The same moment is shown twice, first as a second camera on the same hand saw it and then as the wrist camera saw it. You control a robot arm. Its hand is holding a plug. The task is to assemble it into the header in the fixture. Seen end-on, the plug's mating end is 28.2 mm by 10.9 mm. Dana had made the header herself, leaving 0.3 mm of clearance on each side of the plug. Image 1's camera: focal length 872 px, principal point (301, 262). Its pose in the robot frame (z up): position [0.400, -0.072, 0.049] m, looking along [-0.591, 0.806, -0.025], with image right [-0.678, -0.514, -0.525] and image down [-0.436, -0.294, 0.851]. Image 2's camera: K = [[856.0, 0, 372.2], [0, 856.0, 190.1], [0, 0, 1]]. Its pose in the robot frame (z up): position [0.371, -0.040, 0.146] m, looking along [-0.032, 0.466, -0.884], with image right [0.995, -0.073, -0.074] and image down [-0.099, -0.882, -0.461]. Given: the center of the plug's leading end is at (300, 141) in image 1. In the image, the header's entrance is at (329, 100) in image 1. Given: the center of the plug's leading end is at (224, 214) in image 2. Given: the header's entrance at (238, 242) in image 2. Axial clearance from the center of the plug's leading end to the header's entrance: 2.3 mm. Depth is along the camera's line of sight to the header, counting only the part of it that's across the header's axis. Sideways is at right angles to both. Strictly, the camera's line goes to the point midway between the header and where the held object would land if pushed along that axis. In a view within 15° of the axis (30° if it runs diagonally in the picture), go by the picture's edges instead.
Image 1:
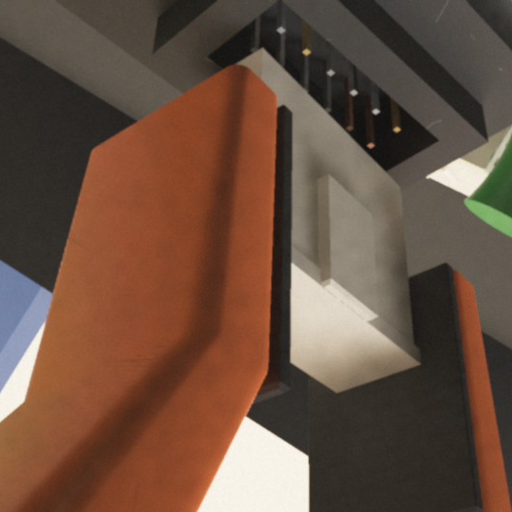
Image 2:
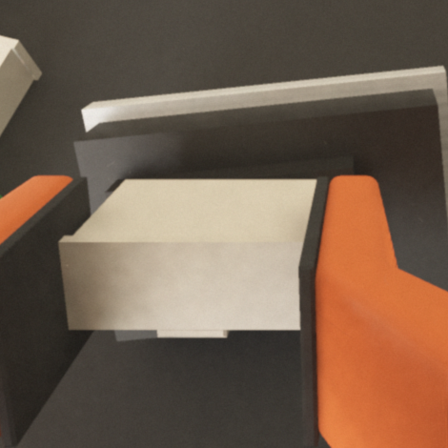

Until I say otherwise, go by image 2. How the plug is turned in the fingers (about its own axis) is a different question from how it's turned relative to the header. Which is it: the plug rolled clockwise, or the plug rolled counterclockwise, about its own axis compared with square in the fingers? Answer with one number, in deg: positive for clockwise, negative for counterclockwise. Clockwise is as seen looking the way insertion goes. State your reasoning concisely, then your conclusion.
Across its leading end, its midline runs from (129, 214) to (319, 214)
Square in the fingers, that would run from (129, 214) to (319, 214)
So it's rolled about 0°
Final answer: 0
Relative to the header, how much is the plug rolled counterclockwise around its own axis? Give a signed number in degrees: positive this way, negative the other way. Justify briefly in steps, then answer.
Across its leading end, its midline runs from (129, 214) to (319, 214)
Matched to the header, that would run from (130, 223) to (318, 205)
So it's rolled about 6° clockwise
Final answer: -6
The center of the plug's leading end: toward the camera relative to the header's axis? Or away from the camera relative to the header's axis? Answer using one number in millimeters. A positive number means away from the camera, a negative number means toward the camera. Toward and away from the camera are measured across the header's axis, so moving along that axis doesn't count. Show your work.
Image 2: leading end at (224, 214), header at (238, 242)
Image 1: leading end at (300, 141), header at (329, 100)
Let g be the gap along the axis, d the offset away from image 2's camera, and s the offset to the right in image 2
s ≈ -3.7 mm
In image 2 it looks -3.1 mm out along the axis: 0.39 g + 0.92 d + 0.03 s = -3.1
In image 1 it looks 4.7 mm out along the axis: 0.69 g - 0.11 d - 0.72 s = 4.7
Solving: g = 2.3 mm, d = -4.2 mm
Final answer: -4.2
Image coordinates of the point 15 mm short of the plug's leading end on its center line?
(205, 252)
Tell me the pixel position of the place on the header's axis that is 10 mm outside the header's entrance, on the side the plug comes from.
(227, 268)
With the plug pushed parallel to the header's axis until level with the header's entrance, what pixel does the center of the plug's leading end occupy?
(226, 209)
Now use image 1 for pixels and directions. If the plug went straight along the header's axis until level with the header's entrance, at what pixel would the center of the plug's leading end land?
(300, 127)
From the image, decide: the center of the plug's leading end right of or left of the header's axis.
left
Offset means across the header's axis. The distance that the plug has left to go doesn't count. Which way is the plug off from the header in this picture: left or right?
left
